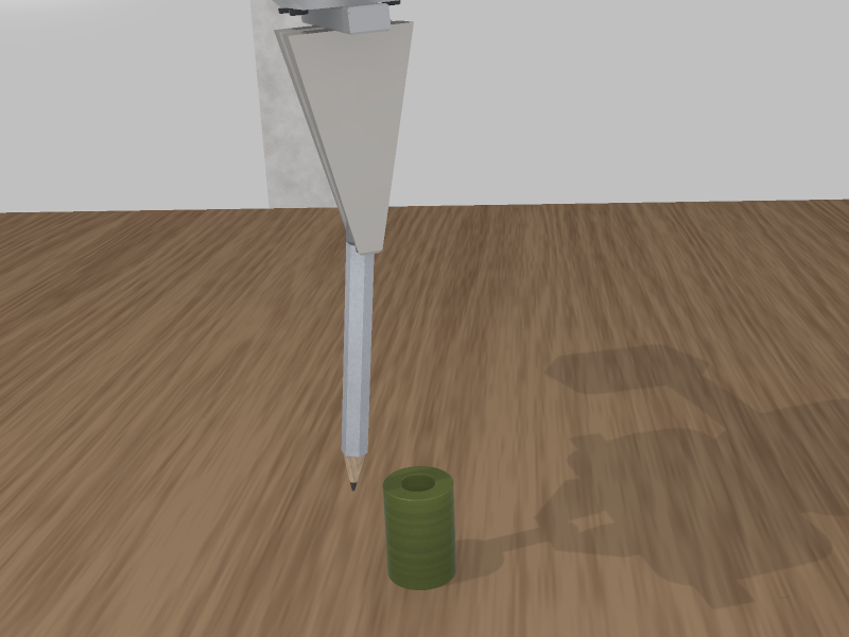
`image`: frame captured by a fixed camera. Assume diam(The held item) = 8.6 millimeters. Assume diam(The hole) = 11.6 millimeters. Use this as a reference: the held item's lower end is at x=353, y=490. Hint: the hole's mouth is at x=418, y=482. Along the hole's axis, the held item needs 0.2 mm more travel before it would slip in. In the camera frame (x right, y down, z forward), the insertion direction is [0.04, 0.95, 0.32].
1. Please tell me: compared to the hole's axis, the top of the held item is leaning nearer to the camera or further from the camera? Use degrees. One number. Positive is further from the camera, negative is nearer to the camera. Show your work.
If it were straight, the held item would be seen about 61° from end-on
It's seen about 62° from end-on
Its top leans 62 - 61 = 1° further from the camera, so its leading end points nearer to the camera
Final answer: 1
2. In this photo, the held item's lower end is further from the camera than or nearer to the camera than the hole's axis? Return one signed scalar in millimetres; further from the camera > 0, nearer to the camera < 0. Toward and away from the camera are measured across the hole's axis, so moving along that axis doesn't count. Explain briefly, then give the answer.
Leading end at x=353, y=490, hole at x=418, y=482
Gap along the axis ≈ 0.2 mm
Pushed straight in, it lands at x=353, y=491
Its miss has a component of 4.6 px nearer to the camera
Scale that way ≈ 1.49 px/mm
Offset = 4.6 / 1.49 = 3.1 mm
Final answer: -3.1
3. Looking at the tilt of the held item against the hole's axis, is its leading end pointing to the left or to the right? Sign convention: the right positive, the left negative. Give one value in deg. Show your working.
Leading end at x=353, y=490
50 mm back along its center line: x=357, y=345
If it were straight, that would be at x=343, y=346
The difference has a component of 14.1 px to the right
At about 3.26 px/mm, that's 14.1 / 3.26 = 4.3 mm
Its top leans asin(4.3 / 50) = 5° that way, so its leading end points to the left
Final answer: -5
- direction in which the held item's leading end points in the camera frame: [-0.05, 0.95, 0.30]
